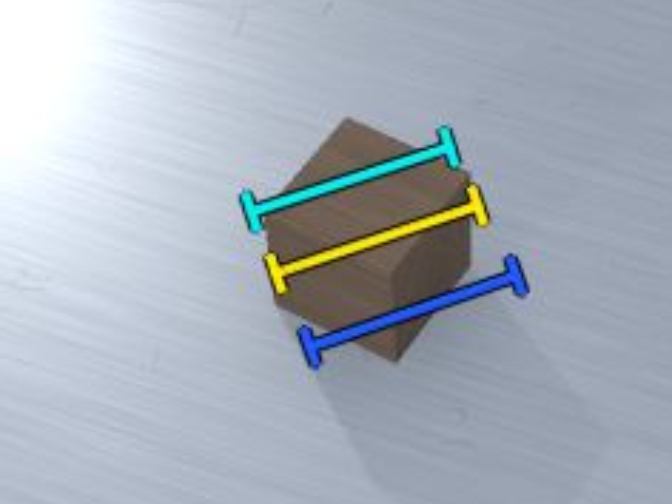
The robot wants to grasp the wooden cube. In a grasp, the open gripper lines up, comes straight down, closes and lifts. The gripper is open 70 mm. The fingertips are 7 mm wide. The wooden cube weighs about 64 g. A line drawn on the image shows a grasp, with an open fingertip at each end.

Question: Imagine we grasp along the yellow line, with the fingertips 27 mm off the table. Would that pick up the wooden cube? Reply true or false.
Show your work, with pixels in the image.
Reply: Open fingertips: (275, 273) and (477, 205)
Way in: clear.
The fingers overlap it by 20 mm from their tips.
Width at the pads: 61 mm
Once gripped, the pads press on it about 15° from head-on.
Weight: about 64 g
Center of mass: (370, 239), 6 mm horizontally from the middle of where it's gripped
The pads can hold that.
Answer: true
